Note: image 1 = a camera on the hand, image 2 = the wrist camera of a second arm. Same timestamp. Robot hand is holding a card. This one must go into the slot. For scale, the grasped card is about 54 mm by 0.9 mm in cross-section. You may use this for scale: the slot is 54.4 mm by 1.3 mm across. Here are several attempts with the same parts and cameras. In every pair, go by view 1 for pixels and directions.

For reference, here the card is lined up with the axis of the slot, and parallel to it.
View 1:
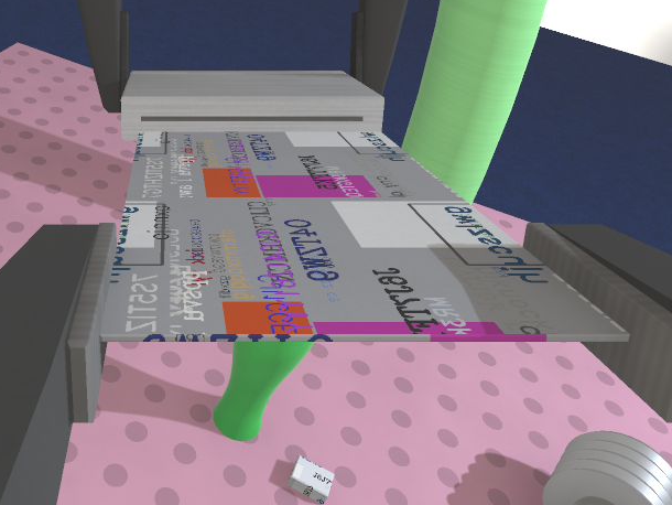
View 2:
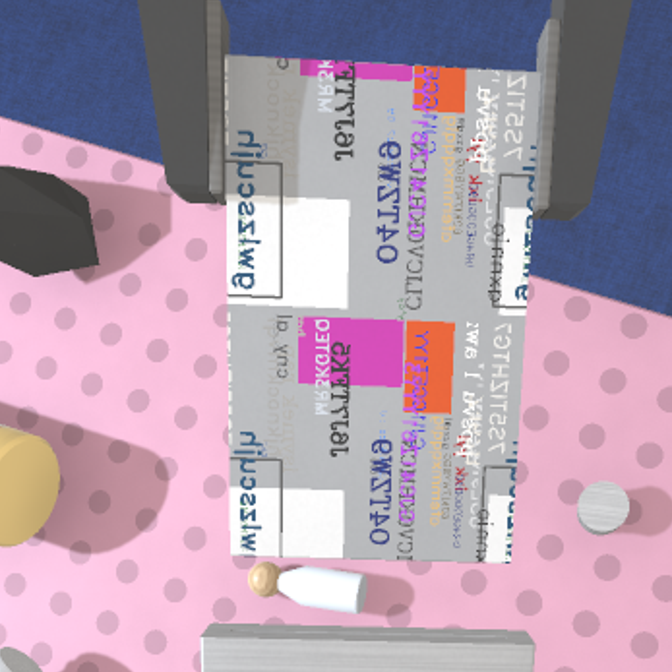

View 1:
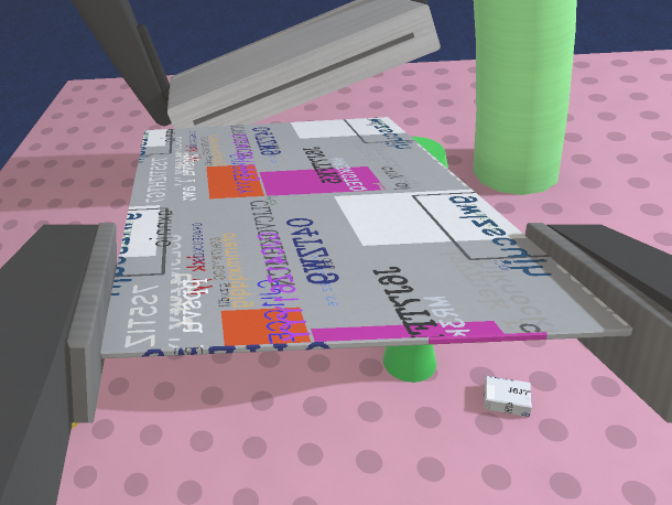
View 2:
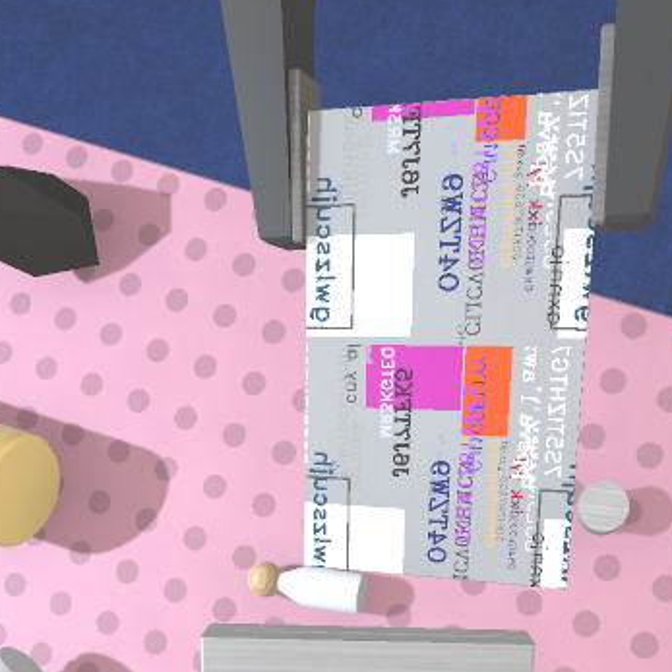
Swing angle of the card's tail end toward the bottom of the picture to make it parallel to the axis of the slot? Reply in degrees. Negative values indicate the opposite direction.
0
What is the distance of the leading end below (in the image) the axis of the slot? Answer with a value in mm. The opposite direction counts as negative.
8.1
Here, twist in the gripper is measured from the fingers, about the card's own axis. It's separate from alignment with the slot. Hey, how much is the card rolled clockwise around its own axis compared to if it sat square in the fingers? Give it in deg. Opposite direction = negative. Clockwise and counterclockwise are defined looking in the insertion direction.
-4
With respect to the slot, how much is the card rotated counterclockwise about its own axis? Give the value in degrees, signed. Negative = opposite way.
-19
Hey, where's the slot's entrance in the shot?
(301, 80)
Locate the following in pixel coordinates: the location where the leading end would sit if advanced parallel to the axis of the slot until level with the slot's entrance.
(260, 113)

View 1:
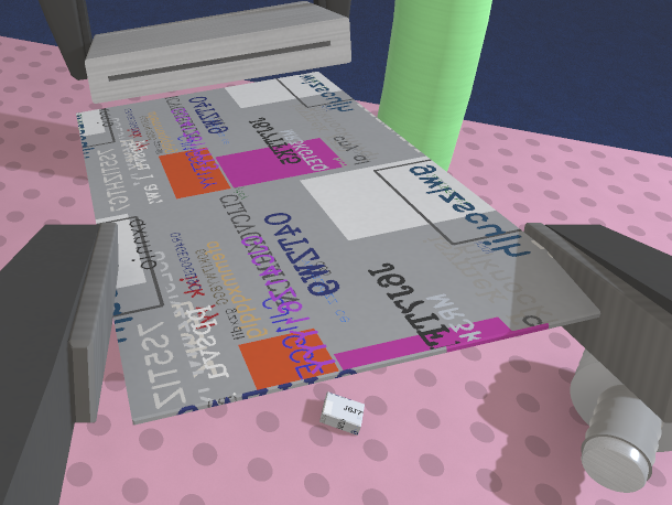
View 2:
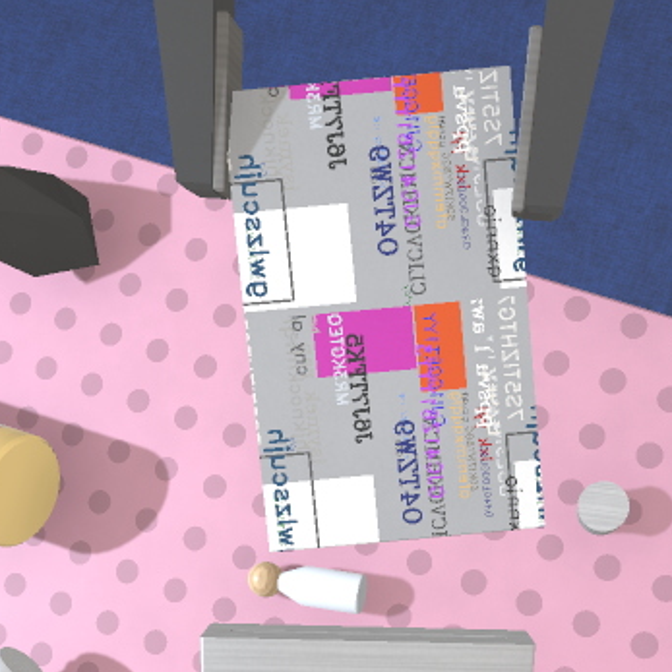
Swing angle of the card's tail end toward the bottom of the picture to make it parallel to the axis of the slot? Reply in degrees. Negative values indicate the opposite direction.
-6
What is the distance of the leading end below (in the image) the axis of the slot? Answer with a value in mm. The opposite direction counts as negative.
3.6
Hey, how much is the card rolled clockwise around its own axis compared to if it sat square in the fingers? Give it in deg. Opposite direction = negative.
-6
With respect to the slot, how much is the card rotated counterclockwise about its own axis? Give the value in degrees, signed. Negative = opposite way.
-2
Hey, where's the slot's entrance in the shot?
(219, 61)
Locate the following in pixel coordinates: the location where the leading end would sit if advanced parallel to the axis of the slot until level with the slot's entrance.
(192, 76)
